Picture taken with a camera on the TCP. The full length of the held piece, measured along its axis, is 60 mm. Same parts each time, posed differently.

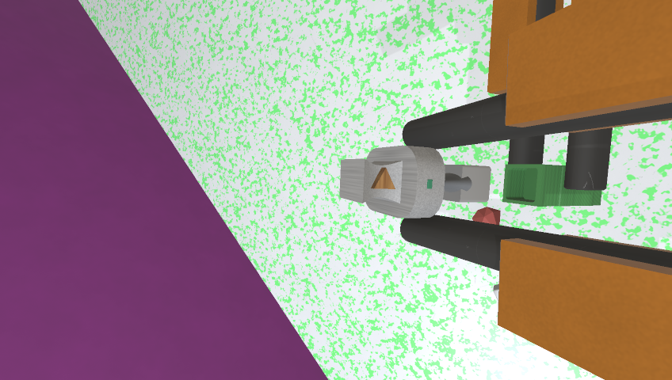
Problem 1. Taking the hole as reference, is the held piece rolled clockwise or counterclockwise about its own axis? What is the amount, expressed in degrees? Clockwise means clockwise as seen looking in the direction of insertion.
0.0°
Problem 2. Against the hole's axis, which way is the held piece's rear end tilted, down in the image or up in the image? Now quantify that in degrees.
up, 0.4°
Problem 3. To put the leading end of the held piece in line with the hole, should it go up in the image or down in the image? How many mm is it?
0 mm
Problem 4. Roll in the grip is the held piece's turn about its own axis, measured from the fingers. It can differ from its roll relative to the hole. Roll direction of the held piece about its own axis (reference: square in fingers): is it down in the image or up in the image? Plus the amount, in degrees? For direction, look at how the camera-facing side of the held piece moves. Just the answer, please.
down, 2.5°
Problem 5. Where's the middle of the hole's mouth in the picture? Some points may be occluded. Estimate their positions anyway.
(520, 184)
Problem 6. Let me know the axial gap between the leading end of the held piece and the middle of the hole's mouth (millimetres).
27 mm

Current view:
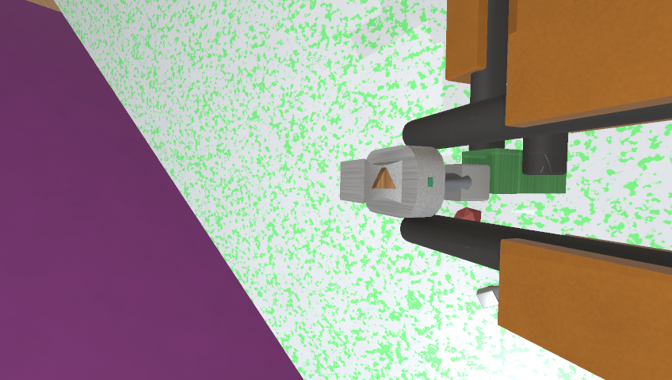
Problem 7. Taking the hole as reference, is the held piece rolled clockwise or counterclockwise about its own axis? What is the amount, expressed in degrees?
0.0°
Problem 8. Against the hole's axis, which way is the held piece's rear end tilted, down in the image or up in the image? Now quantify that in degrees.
0.0°
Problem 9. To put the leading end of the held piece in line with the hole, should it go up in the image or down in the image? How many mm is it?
up, 5 mm
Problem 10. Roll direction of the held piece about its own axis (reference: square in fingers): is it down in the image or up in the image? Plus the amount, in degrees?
0.0°
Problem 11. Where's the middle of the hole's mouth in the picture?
(477, 171)
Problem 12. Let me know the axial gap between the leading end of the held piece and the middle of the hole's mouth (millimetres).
0 mm

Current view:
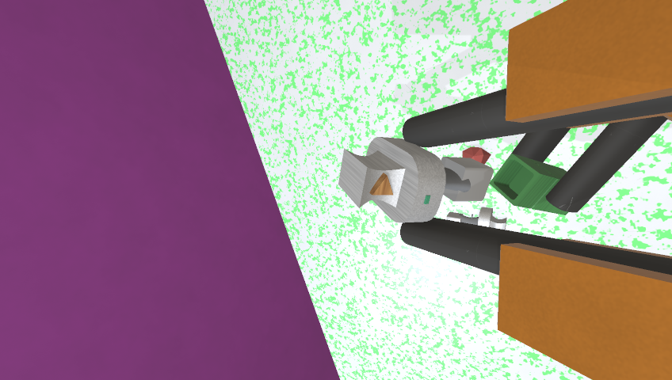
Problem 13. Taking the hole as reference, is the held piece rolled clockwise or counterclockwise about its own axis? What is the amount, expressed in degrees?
counterclockwise, 12.7°
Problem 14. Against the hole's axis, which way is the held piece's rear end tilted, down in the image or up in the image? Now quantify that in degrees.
down, 8.9°
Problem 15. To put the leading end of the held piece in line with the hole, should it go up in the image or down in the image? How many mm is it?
up, 4 mm
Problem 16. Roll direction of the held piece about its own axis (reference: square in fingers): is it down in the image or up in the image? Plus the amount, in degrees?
down, 21.7°
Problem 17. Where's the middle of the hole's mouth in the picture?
(512, 178)
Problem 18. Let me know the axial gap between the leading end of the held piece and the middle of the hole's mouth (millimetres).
29 mm

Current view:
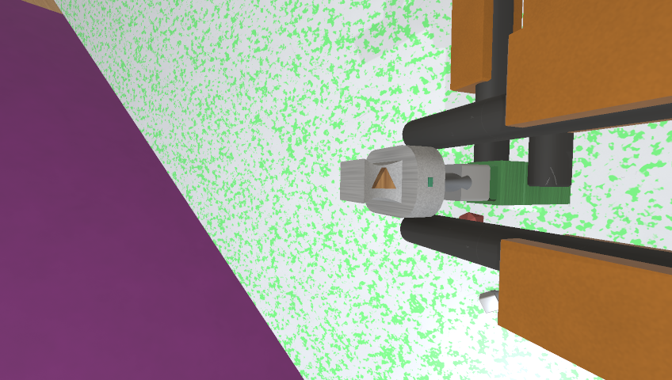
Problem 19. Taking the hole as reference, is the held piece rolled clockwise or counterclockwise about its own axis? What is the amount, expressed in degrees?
0.0°
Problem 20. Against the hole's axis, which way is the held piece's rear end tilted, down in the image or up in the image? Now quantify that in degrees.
0.0°
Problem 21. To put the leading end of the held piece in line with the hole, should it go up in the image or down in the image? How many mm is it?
0 mm
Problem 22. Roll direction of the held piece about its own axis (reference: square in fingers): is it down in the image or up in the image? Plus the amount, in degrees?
0.0°
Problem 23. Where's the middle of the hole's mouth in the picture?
(482, 182)
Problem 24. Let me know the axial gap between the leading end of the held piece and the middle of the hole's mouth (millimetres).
4 mm
